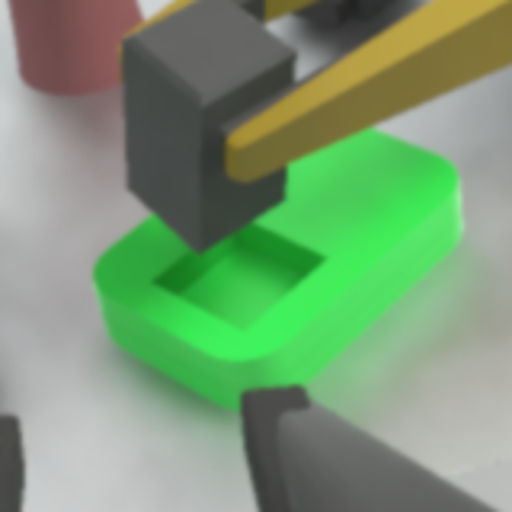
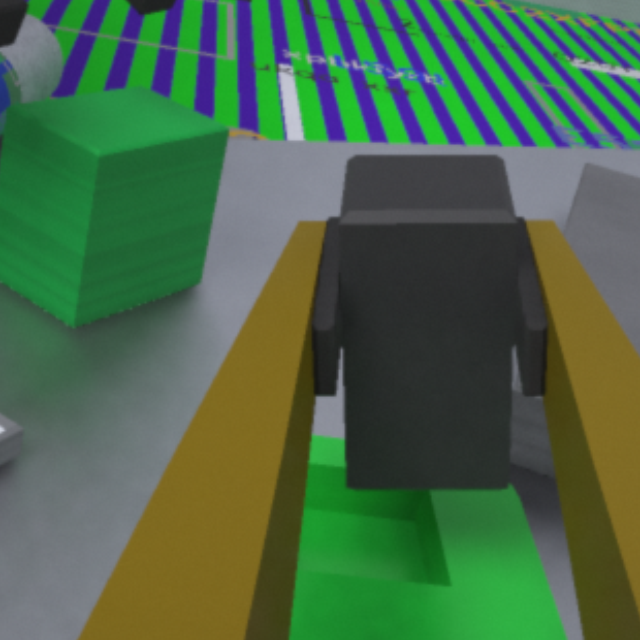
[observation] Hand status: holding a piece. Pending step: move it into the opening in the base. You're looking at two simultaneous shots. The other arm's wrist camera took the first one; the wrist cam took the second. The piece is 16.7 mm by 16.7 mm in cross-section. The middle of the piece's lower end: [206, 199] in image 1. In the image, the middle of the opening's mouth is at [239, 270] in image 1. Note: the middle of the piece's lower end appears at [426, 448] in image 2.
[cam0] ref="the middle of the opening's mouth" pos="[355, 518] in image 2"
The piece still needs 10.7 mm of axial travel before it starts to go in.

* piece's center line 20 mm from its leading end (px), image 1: [208, 102]
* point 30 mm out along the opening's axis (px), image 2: [416, 281]
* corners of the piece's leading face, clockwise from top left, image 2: [360, 411], [489, 411], [498, 490], [355, 490]
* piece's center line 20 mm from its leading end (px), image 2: [426, 284]
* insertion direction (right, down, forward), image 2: [-0.22, 0.92, 0.33]
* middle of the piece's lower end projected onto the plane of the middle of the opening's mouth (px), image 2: [404, 529]
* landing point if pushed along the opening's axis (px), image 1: [216, 253]

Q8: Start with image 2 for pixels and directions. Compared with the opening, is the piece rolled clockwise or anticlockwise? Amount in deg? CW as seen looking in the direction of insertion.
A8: clockwise, 7°

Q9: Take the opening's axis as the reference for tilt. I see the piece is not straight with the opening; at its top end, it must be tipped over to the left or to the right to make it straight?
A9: It must be tipped to the right.

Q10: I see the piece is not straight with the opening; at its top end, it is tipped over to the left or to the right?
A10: It is tipped to the left.

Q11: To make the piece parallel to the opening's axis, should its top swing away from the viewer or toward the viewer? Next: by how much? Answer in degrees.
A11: away, 3°

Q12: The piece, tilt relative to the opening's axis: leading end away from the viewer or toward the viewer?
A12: away
